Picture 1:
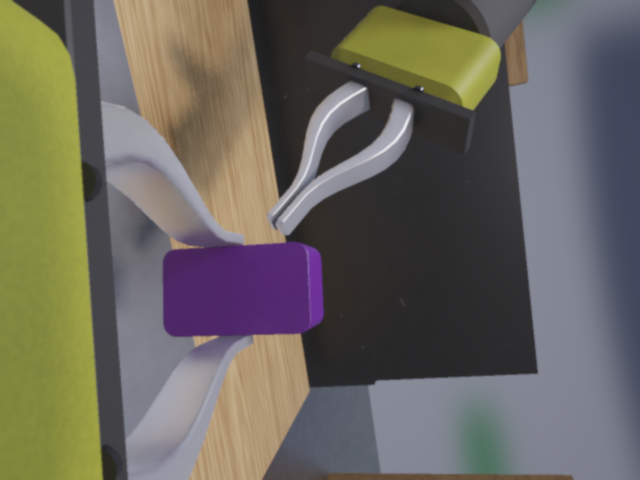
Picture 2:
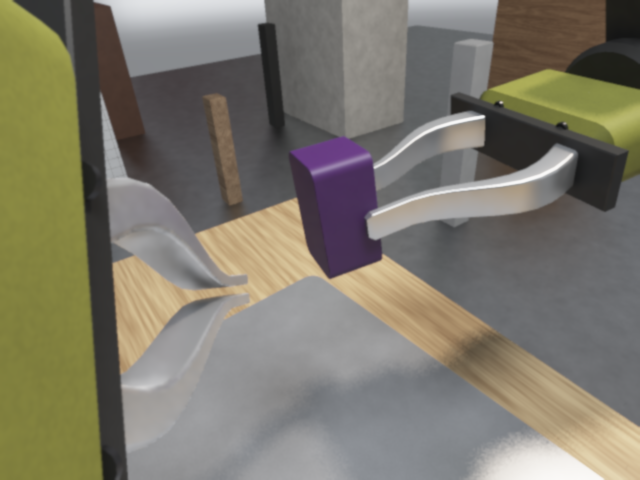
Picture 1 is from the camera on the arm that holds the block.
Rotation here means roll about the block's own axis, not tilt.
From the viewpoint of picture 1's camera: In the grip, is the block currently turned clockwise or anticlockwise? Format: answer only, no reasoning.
clockwise

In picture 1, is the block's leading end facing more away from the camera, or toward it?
away

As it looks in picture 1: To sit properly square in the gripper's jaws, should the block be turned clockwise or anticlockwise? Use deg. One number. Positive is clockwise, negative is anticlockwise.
-3
